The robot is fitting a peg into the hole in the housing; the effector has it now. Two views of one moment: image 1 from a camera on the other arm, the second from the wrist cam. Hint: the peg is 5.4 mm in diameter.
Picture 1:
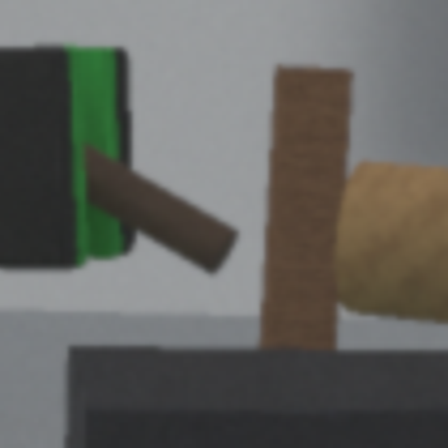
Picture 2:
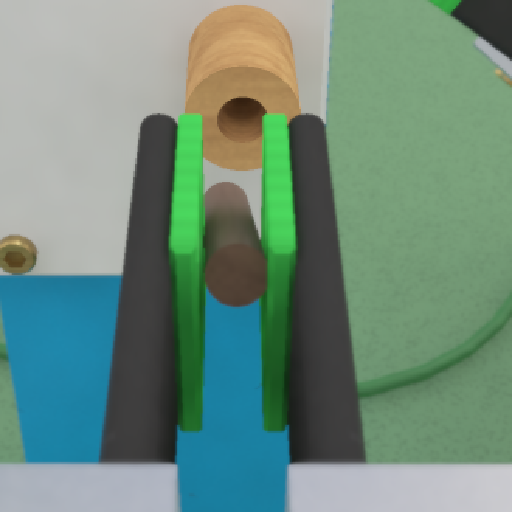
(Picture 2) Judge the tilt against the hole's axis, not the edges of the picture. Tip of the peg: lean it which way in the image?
Right
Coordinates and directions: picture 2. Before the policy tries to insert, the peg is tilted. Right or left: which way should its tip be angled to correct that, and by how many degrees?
Right, 2 degrees
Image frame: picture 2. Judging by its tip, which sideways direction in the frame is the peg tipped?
Left
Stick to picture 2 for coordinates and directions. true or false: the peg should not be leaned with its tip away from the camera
true
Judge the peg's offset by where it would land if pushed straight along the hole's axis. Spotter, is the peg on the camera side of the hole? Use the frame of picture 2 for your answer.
No
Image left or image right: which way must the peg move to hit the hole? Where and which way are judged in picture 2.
Image right
